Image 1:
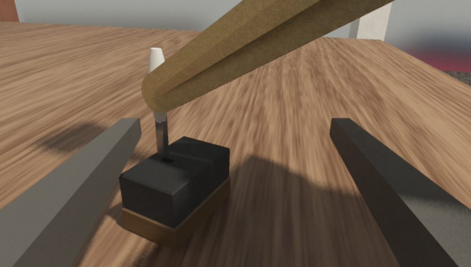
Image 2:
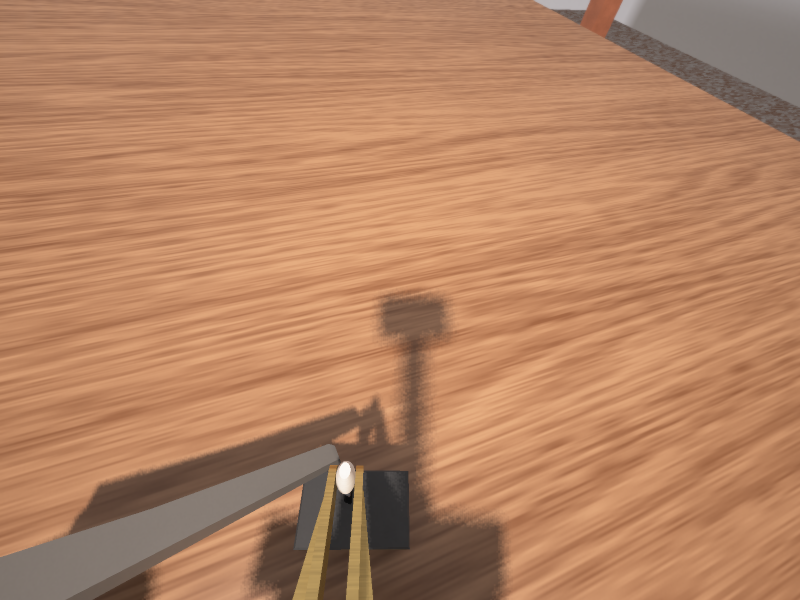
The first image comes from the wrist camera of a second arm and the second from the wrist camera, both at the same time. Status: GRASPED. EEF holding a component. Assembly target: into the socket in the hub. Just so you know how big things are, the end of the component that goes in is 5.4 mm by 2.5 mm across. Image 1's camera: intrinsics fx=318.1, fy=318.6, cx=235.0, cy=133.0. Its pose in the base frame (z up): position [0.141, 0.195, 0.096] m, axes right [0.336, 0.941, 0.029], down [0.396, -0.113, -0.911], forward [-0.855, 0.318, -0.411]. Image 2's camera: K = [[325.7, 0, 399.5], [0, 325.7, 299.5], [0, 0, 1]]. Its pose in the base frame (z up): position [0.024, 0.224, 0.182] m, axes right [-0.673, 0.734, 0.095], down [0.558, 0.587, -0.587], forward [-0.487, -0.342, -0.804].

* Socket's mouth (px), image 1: (167,160)
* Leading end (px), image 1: (162,153)
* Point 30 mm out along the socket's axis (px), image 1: (162,93)
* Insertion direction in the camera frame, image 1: [-0.03, 0.91, 0.41]
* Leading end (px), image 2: (347,488)
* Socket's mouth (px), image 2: (348,495)
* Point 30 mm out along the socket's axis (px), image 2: (345,485)
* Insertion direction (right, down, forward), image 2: [-0.09, 0.59, 0.80]
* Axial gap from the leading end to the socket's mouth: 3 mm
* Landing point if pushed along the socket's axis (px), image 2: (347,489)
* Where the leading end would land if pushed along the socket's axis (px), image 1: (162,159)
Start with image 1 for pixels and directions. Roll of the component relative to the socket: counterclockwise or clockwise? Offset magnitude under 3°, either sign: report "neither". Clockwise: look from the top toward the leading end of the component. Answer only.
neither
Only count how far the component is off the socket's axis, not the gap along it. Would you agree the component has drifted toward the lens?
No
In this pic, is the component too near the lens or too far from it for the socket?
Too far
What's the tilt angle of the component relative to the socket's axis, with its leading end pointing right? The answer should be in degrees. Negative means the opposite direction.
-1
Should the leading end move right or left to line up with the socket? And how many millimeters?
2 mm right
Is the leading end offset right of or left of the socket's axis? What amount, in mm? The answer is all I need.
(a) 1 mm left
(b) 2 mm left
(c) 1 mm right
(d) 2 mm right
b
